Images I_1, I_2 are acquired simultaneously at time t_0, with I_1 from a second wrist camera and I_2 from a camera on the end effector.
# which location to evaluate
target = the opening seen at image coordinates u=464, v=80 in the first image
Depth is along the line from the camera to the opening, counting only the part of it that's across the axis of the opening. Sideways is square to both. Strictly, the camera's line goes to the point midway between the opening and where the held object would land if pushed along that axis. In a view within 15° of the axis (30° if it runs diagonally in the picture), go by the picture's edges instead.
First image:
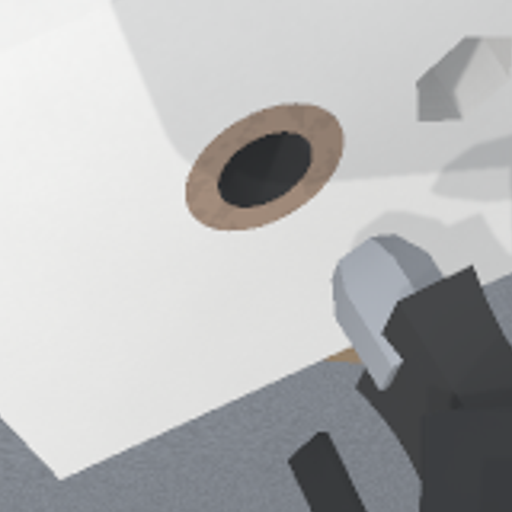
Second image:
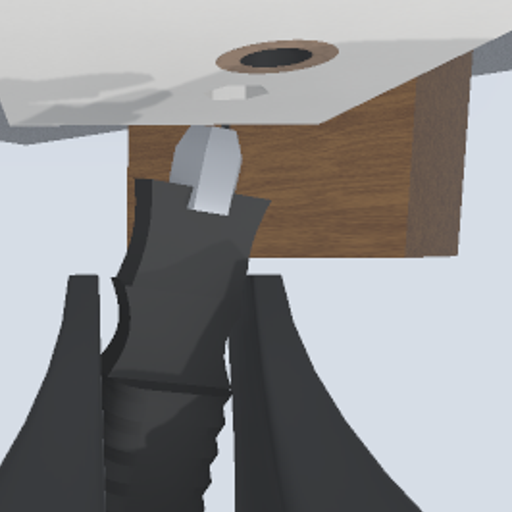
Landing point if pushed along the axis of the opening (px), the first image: (326, 190)
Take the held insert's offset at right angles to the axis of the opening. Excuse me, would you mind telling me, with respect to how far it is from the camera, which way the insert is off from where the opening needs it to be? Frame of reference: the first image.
Too far from the camera
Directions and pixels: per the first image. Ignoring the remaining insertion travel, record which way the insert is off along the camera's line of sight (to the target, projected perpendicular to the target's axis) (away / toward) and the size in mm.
Away, 2.3 mm
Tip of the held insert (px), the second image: (214, 129)
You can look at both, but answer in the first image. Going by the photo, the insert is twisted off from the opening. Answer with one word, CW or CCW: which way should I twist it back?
CCW
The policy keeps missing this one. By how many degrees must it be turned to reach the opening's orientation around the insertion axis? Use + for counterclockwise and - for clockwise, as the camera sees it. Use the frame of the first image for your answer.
12.7°
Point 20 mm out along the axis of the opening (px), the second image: (232, 223)
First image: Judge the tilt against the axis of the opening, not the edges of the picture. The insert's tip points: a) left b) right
a
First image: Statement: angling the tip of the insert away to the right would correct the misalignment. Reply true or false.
true
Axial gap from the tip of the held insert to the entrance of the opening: 7.8 mm
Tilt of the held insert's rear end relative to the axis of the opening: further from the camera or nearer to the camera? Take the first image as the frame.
Further
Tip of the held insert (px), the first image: (362, 256)
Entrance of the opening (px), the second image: (236, 93)
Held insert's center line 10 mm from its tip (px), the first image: (421, 348)
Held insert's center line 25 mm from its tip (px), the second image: (176, 306)
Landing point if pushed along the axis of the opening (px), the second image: (216, 69)
